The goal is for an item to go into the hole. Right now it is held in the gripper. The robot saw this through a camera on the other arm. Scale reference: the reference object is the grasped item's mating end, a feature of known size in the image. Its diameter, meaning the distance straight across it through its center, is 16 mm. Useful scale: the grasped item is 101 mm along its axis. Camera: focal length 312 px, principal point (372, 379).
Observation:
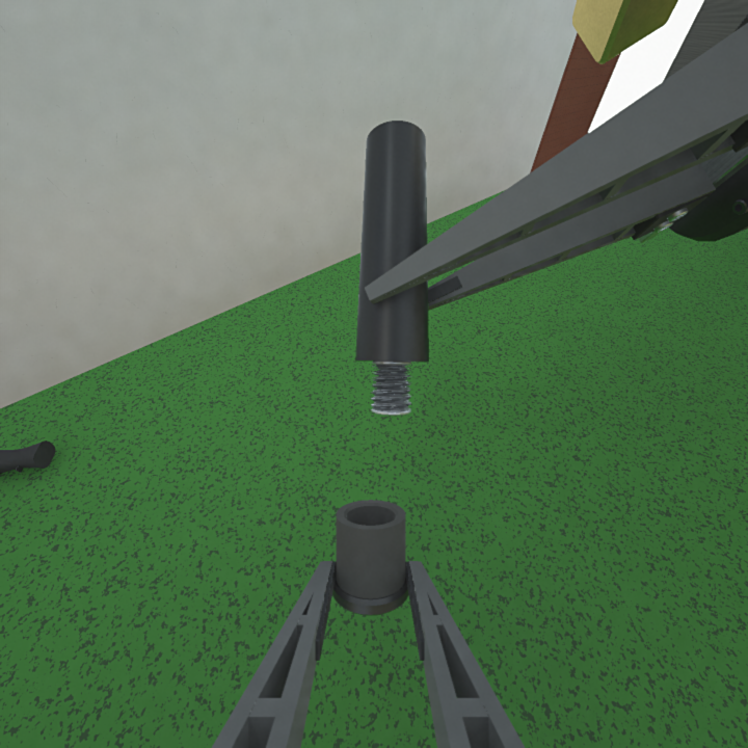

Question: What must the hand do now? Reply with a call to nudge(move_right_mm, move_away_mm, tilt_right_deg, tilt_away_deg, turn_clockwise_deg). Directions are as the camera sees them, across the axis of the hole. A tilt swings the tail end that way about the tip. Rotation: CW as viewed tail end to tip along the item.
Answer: nudge(-7.4, -15.4, -1, 3, 0)
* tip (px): (391, 412)
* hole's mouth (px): (370, 513)
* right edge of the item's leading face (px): (409, 412)
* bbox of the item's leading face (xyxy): [372, 409, 409, 415]
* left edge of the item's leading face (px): (372, 411)
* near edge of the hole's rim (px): (369, 524)
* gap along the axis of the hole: 33 mm
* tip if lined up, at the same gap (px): (370, 416)
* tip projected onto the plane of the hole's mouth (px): (391, 496)
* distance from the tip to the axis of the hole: 17 mm
